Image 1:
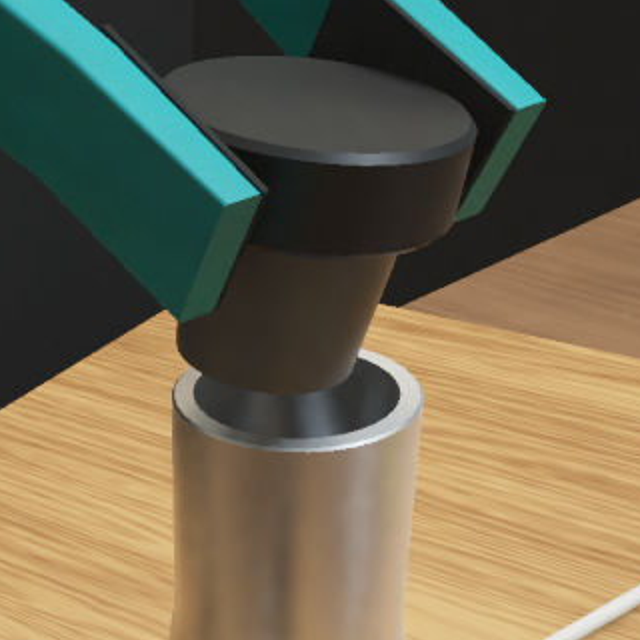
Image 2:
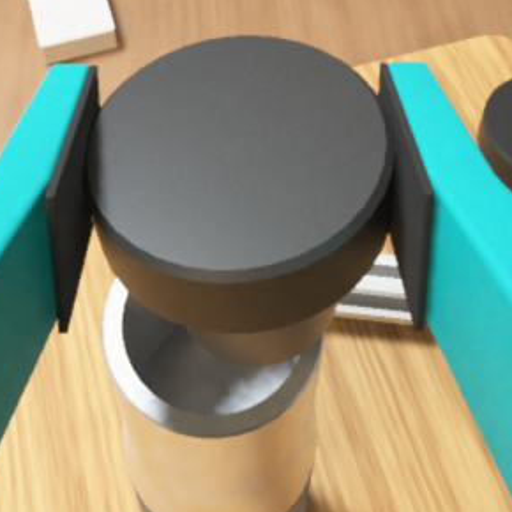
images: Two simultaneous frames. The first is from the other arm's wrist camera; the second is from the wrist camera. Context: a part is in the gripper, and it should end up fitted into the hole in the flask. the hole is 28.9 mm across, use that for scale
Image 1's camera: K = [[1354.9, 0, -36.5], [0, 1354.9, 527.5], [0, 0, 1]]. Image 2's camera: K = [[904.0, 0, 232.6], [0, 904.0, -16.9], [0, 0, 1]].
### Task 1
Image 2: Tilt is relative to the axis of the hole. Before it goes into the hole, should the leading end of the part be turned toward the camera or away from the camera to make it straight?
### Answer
away

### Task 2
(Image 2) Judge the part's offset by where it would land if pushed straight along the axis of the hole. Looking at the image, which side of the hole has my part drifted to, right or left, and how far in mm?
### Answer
Right, 6.9 mm

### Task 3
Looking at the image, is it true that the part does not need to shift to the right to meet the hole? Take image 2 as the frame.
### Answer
Yes

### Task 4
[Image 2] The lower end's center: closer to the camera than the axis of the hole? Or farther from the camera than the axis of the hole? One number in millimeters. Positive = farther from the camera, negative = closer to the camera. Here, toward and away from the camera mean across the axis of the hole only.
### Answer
0.6

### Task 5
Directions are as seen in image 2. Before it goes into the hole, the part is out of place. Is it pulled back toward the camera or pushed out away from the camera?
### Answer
Pushed out

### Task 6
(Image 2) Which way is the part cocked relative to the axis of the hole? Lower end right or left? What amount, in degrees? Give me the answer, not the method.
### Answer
right, 5 deg

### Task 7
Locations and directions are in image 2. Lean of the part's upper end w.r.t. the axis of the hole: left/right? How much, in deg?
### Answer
left, 5 deg

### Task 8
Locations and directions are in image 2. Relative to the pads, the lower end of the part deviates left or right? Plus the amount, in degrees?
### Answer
right, 5 deg

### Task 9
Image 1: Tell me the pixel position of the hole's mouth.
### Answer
(295, 390)

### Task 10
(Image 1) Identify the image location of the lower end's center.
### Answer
(263, 351)

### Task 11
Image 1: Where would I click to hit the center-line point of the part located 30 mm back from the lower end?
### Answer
(306, 136)

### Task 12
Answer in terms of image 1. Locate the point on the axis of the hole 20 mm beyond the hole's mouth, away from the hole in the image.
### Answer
(300, 257)

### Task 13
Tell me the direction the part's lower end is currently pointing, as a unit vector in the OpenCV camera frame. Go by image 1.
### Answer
[-0.05, 0.82, 0.57]

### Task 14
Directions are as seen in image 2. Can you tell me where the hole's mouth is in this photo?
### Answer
(213, 317)

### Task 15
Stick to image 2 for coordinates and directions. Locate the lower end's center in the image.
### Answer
(257, 289)

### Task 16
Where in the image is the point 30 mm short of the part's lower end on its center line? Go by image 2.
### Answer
(238, 161)

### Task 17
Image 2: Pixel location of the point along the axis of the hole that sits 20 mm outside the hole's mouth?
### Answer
(209, 258)

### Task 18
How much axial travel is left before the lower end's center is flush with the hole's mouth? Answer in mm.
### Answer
8.6 mm

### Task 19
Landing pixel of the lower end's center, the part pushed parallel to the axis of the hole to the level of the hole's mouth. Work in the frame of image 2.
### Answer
(257, 313)

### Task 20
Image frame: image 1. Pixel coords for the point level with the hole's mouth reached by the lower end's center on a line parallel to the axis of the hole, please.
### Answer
(262, 407)

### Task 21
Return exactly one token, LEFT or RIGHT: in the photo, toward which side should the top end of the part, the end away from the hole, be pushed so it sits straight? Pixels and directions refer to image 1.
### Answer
LEFT

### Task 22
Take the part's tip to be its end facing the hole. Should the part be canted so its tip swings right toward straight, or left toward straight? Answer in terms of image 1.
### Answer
Right

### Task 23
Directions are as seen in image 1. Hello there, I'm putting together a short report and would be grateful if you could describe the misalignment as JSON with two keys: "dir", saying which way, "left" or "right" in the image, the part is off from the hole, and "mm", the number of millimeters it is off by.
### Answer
{"dir": "left", "mm": 4.4}

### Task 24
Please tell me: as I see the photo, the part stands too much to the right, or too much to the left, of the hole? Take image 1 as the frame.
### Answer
Too much to the left
